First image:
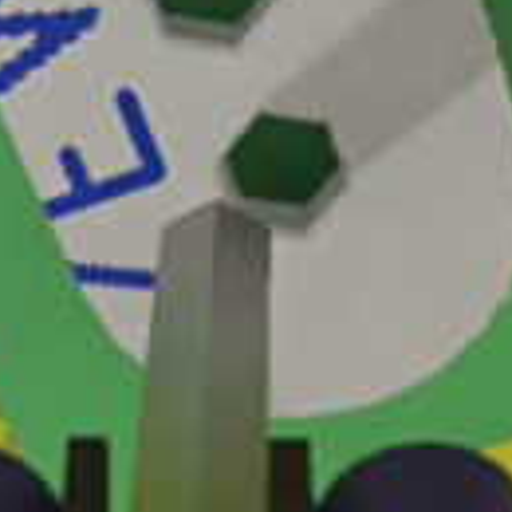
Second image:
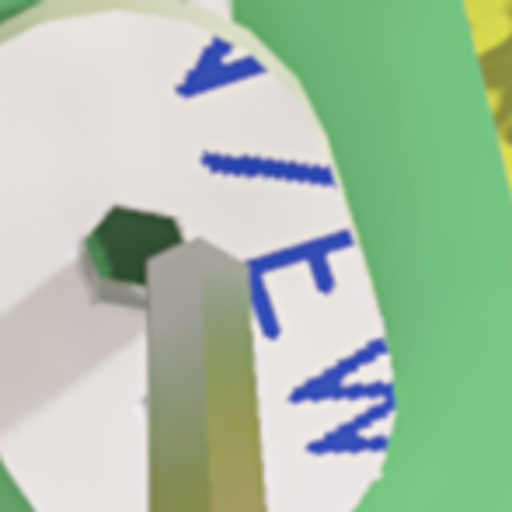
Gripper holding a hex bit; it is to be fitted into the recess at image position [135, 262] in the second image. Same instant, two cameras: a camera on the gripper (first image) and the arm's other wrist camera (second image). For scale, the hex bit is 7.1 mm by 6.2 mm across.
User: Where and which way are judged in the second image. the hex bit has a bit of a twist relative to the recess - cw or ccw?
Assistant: cw
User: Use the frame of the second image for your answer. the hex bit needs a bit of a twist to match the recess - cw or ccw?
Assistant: ccw
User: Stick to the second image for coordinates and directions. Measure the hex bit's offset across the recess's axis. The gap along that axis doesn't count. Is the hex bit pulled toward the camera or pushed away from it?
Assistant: pulled
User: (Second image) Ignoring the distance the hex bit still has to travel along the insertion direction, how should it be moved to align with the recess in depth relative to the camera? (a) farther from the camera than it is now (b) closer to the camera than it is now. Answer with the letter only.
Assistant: a
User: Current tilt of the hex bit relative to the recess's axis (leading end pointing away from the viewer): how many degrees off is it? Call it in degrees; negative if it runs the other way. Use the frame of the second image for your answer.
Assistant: -2
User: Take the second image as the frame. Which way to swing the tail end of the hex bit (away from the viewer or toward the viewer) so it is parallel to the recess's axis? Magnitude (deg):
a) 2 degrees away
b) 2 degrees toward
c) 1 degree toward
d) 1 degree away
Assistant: b
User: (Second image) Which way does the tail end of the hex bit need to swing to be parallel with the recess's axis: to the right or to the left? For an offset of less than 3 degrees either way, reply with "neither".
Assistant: neither
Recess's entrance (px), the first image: [283, 175]
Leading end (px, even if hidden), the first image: [216, 254]
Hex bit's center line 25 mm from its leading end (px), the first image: [202, 463]
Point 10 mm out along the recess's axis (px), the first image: [286, 249]
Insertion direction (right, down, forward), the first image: [-0.01, -0.61, 0.79]
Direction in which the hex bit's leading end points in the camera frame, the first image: [0.01, -0.58, 0.82]
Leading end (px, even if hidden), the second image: [196, 285]
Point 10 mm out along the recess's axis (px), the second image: [132, 336]
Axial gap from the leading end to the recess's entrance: 6.7 mm
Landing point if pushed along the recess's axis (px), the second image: [195, 237]
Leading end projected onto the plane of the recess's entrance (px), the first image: [217, 205]
